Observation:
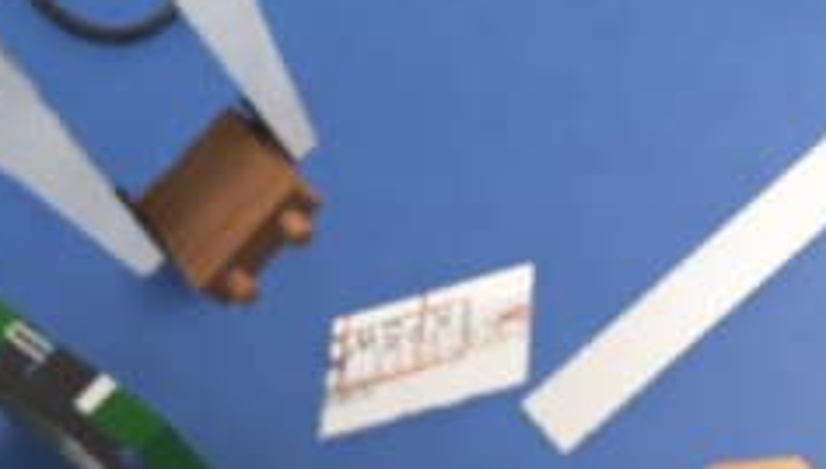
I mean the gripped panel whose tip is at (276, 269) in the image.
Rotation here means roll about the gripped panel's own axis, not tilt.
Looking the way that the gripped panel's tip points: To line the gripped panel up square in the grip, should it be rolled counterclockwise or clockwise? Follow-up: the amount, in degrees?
Counterclockwise, 15°
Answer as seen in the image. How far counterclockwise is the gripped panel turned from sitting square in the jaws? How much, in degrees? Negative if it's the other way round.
15
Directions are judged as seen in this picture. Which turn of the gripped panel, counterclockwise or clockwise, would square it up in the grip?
Clockwise
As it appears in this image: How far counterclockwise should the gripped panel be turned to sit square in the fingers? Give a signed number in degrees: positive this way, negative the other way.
-15
